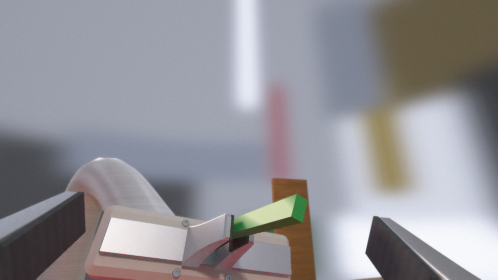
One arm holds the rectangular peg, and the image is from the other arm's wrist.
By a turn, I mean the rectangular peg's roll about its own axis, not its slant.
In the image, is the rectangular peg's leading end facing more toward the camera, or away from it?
toward

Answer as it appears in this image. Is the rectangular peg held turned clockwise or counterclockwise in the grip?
clockwise

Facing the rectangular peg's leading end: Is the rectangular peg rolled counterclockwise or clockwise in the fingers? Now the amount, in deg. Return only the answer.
clockwise, 15°
